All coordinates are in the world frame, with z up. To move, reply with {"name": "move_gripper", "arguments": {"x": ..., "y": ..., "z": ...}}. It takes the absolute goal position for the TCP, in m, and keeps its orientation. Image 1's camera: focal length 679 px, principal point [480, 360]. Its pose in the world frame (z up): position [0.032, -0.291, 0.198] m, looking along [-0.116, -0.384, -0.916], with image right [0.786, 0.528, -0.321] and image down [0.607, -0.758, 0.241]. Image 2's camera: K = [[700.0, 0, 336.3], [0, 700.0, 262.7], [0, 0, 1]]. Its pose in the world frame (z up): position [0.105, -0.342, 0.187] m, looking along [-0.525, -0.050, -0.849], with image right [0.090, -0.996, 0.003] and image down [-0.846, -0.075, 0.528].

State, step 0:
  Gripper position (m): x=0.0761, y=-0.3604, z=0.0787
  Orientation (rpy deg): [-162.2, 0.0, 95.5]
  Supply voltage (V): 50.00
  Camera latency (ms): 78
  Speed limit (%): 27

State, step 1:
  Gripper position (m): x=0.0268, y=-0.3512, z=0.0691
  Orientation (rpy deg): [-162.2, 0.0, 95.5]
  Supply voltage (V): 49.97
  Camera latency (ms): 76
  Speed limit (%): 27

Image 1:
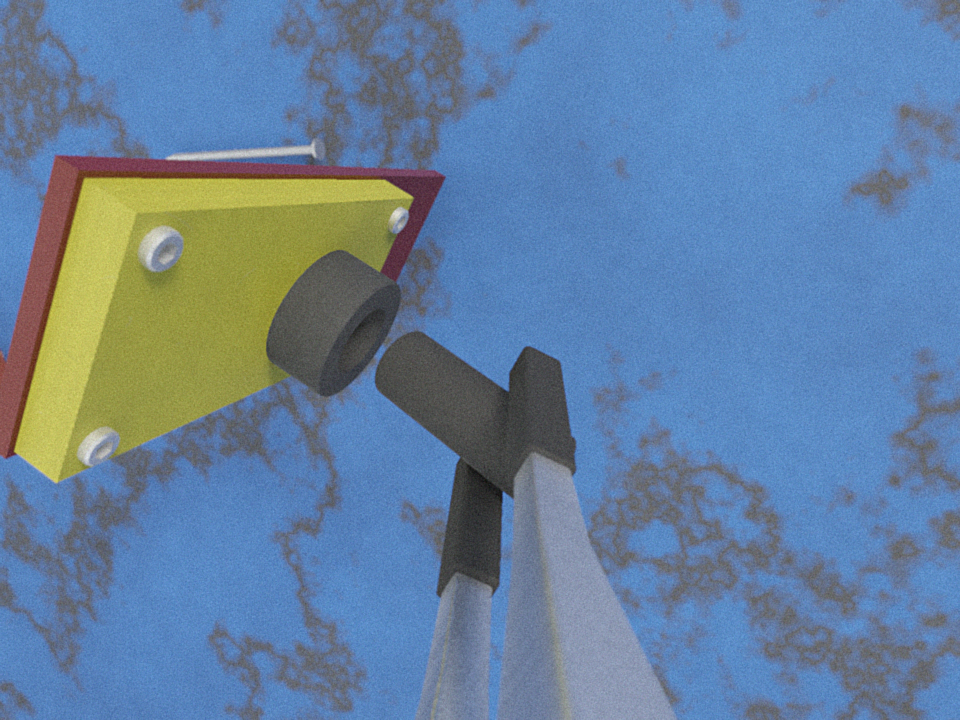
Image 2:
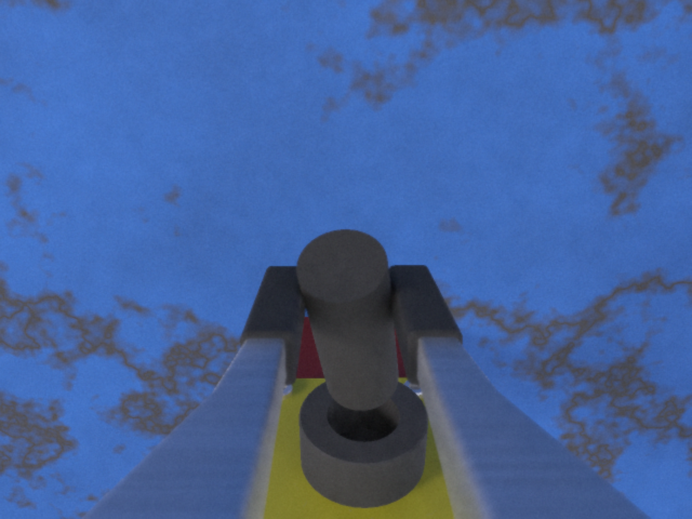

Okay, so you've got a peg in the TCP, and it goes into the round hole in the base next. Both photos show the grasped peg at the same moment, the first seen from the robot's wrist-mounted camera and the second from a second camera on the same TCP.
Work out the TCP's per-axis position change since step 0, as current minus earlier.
x=-0.0493, y=0.0092, z=-0.0096

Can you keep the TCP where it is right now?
{"name": "move_gripper", "arguments": {"x": 0.0268, "y": -0.3512, "z": 0.0691}}
